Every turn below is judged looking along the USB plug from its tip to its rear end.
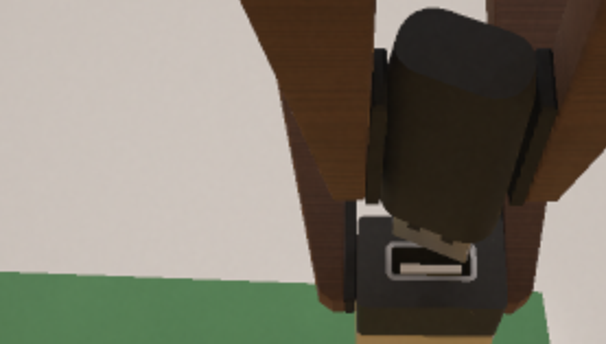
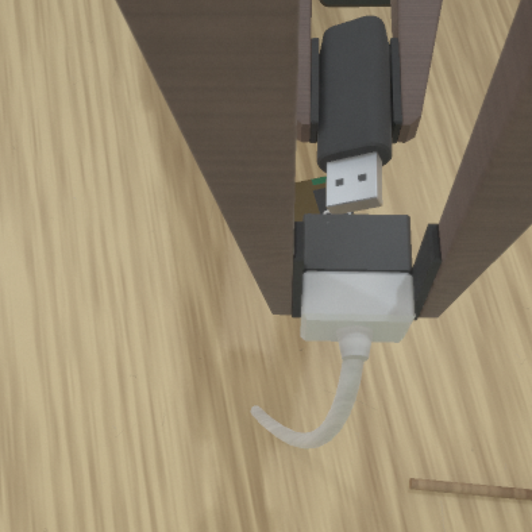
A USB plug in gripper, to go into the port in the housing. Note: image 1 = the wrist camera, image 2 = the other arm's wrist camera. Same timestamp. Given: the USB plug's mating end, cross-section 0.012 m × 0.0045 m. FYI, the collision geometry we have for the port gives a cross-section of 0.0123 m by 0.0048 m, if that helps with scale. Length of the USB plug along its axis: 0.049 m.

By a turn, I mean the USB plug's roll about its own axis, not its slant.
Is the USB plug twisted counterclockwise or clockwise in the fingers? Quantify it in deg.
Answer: counterclockwise, 24°

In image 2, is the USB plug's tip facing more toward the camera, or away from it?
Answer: toward

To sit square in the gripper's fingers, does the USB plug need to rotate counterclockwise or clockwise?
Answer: clockwise
